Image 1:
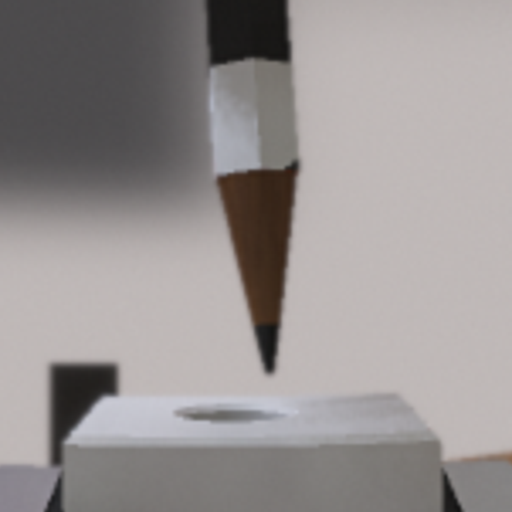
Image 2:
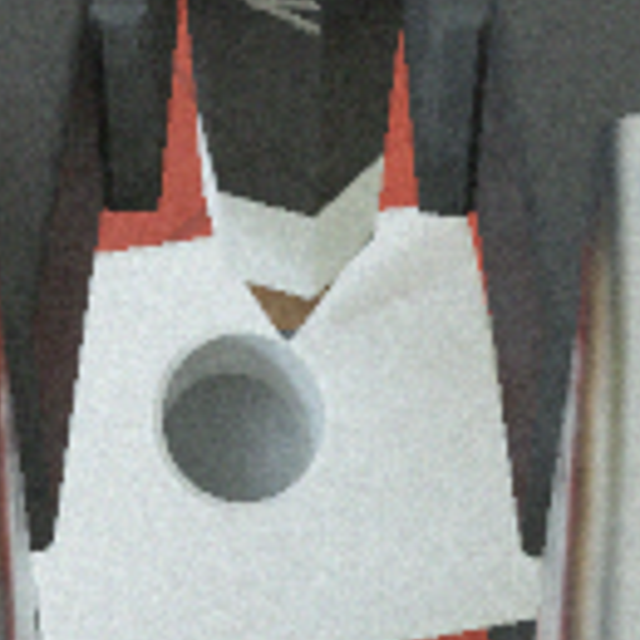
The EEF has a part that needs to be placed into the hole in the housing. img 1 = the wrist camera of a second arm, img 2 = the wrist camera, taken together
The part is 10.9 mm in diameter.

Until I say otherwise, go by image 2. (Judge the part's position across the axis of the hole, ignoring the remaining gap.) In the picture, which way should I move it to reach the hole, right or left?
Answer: left

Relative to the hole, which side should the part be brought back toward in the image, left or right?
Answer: Left

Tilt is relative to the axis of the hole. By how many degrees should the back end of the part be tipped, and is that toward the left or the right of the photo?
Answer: 4.4°, toward the right.

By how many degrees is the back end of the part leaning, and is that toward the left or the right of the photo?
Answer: 4.4°, toward the left.

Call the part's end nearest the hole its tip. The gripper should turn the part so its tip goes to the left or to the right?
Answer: So the tip goes to the left.

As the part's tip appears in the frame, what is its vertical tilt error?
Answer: Tip tilted down

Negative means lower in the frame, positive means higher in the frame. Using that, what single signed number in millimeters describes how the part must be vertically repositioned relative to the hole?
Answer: -5.3 mm
